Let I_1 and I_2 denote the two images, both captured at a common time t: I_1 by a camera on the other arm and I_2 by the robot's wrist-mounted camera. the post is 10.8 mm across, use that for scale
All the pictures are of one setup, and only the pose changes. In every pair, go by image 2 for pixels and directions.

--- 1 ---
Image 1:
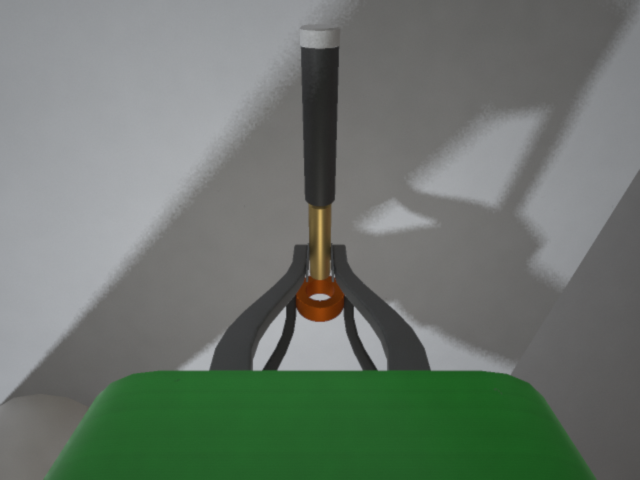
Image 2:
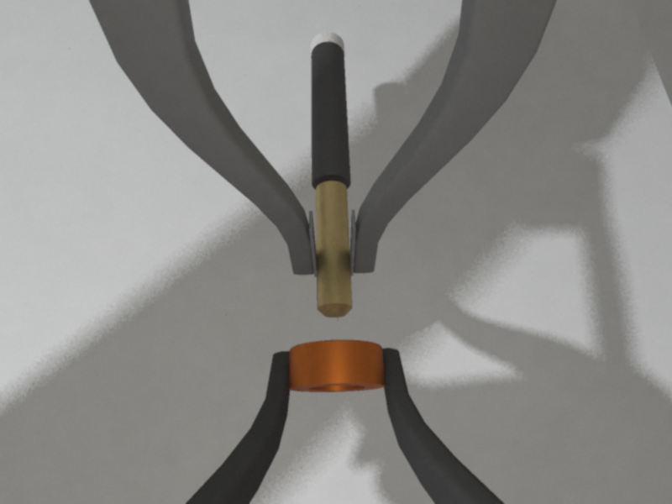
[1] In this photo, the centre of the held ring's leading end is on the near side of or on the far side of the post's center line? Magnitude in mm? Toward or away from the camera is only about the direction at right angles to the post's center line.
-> 0.0 mm

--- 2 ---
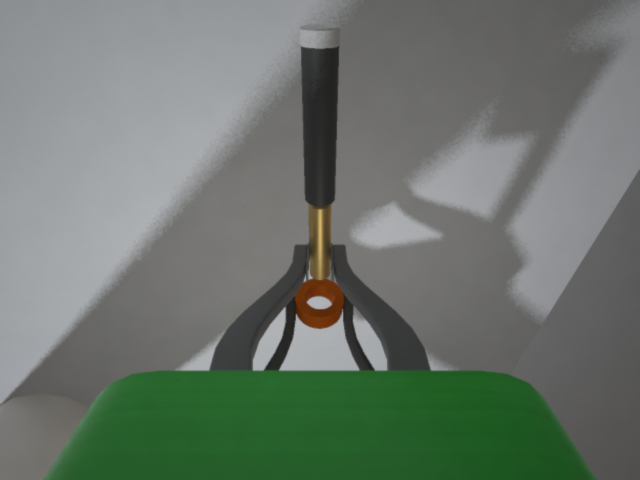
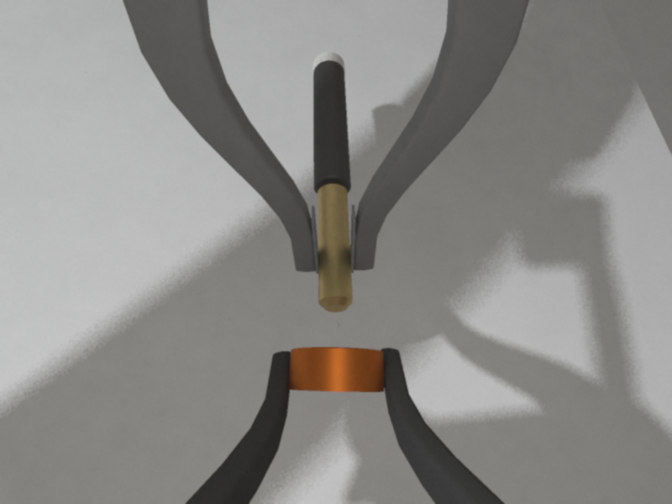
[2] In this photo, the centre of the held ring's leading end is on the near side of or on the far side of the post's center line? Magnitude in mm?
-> 1.8 mm to the near side

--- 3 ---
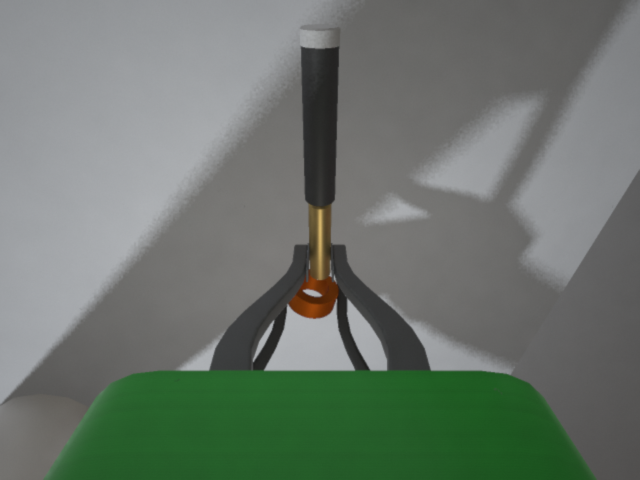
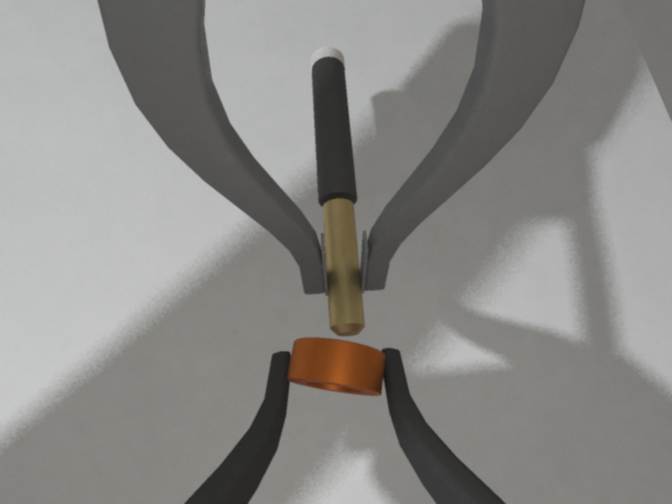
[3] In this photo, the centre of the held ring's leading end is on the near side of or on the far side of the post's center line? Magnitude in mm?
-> 2.6 mm to the near side

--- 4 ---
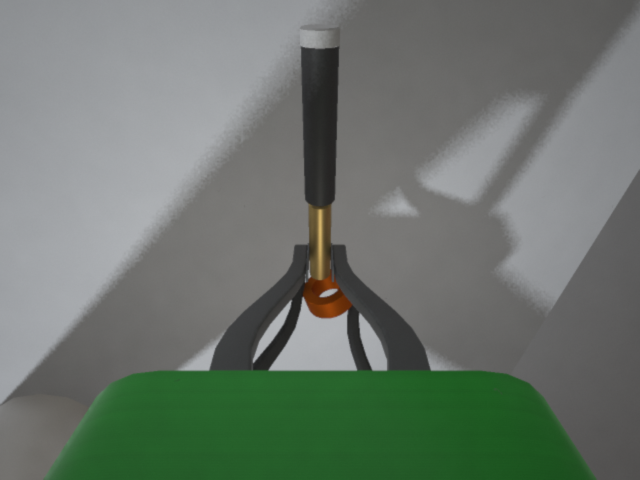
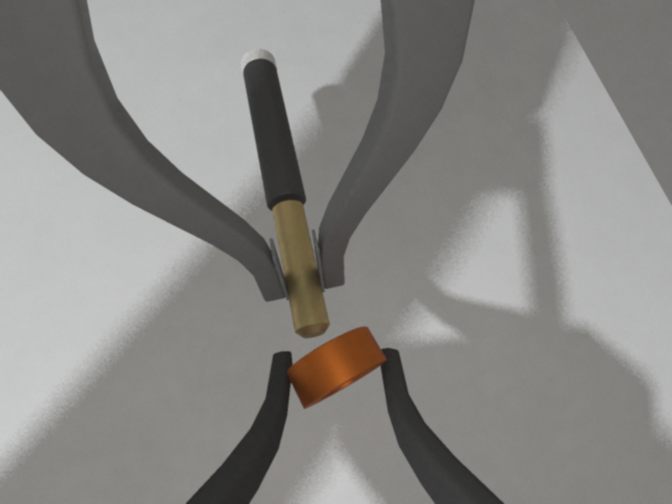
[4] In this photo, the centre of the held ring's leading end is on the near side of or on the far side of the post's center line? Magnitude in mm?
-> 1.7 mm to the near side

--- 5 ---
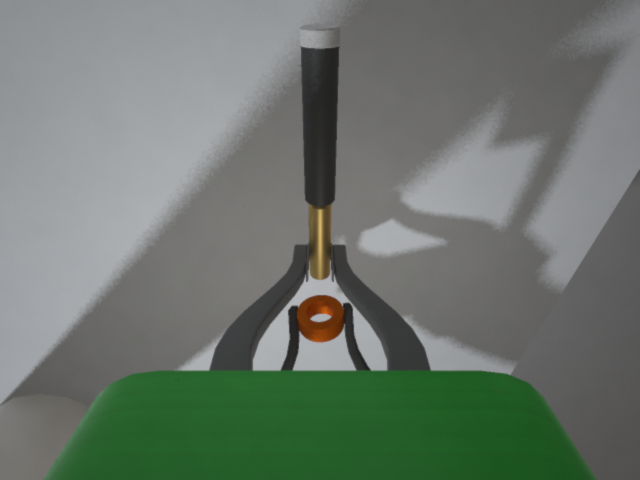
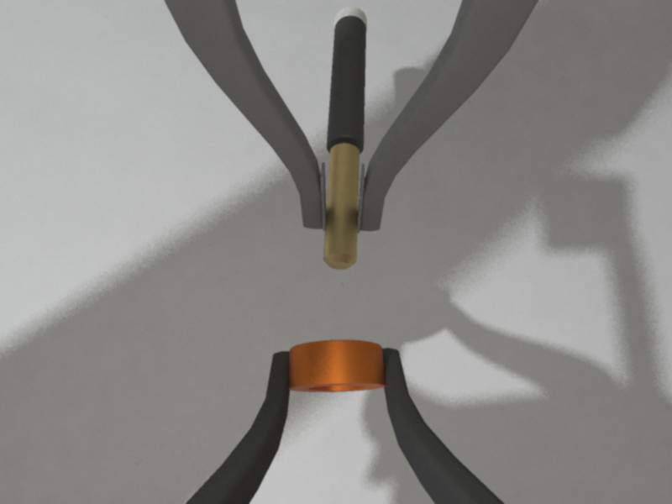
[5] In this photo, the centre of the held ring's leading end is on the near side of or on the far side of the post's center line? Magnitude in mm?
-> 0.5 mm to the near side
